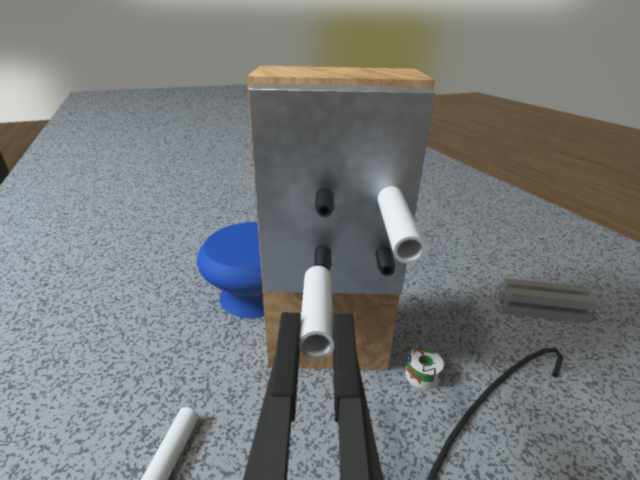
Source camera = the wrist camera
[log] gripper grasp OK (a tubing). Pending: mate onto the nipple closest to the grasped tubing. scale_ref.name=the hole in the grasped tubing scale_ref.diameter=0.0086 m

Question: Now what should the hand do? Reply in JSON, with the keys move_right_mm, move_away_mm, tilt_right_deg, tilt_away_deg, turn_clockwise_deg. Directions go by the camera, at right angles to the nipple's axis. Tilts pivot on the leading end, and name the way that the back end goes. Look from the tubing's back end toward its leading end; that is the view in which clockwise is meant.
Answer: {"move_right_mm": 2.1, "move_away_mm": 4.1, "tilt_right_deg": 0, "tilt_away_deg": 7, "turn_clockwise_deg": 0}
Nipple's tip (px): (322, 269)
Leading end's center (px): (317, 277)
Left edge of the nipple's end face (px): (315, 268)
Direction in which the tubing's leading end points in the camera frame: [0.01, -0.41, 0.91]
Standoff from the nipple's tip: 12.2 mm
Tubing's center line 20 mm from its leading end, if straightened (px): (317, 309)
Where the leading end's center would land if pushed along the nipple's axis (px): (318, 261)
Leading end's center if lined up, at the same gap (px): (322, 285)
